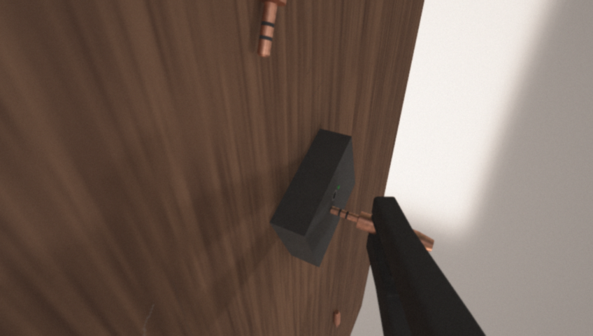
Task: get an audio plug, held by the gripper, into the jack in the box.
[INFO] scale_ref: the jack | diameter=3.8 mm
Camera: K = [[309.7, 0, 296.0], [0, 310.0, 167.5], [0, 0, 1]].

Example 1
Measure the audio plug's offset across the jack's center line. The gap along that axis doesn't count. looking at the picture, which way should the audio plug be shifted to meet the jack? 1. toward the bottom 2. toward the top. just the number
2
